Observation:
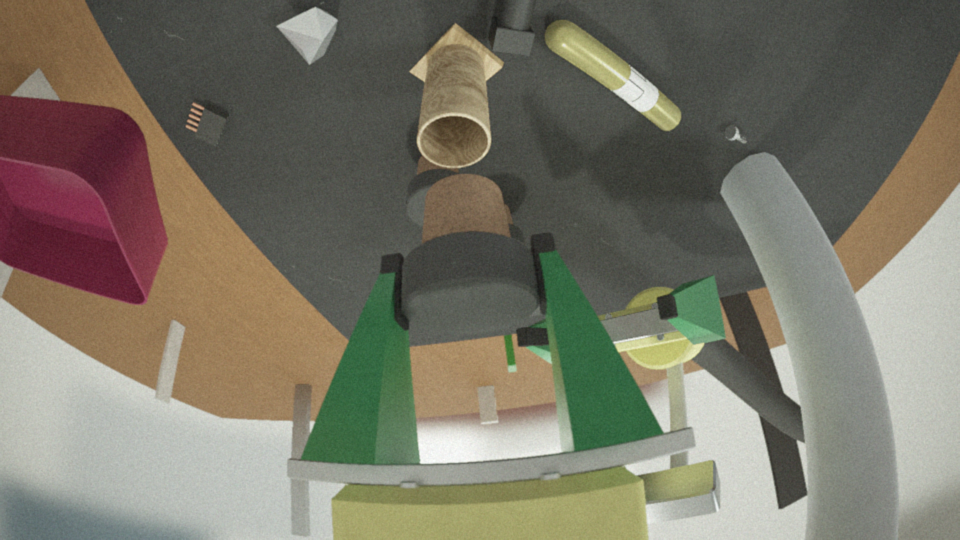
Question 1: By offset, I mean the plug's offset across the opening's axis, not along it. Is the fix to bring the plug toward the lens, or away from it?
Away from the lens, 7.3 mm.

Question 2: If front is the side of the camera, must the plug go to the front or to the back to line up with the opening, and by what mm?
To the back, 7.3 mm.

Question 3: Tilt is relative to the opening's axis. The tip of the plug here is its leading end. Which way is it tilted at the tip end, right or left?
left

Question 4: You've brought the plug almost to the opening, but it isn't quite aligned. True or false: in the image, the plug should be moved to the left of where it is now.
True
